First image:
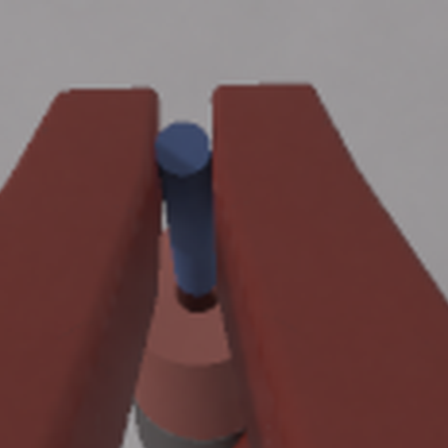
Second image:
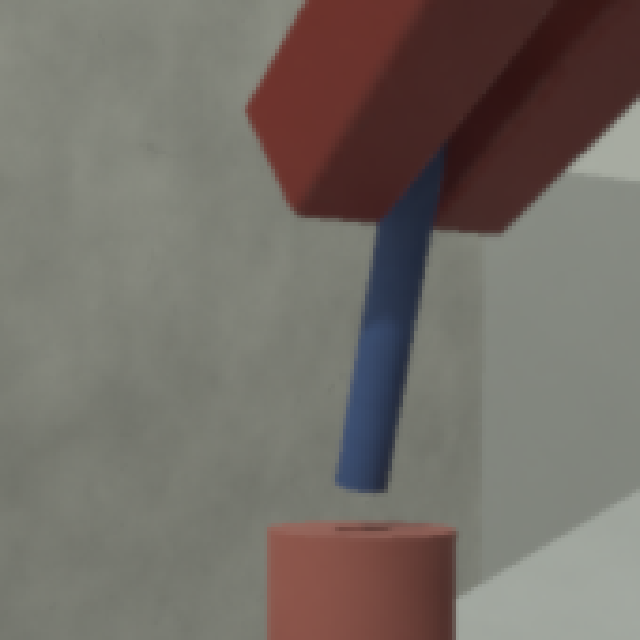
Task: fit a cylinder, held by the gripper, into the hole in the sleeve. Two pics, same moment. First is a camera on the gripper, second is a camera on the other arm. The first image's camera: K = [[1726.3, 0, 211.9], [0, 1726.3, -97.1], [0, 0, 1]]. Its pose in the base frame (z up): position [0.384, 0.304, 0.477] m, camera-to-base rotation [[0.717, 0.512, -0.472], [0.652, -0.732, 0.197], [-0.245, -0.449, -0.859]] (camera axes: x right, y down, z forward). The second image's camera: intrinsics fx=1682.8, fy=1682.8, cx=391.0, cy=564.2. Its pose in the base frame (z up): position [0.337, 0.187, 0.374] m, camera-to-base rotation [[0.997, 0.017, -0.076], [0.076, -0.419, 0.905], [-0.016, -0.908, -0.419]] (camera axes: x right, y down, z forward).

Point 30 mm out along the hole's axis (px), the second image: (364, 143)
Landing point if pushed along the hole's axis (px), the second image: (360, 528)

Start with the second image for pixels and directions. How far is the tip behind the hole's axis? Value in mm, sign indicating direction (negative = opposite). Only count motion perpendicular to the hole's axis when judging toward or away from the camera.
0.1
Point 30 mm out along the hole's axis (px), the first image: (188, 111)
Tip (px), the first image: (197, 272)
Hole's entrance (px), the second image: (361, 528)

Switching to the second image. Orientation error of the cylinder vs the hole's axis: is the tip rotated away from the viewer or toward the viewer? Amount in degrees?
Away, 11.4°
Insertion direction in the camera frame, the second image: [-0.01, 0.99, 0.11]
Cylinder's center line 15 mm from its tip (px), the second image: (392, 299)
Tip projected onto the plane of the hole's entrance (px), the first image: (198, 290)
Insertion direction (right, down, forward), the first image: [0.02, 0.66, 0.75]
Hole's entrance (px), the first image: (198, 291)
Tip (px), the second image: (360, 485)
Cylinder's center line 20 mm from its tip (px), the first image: (190, 209)
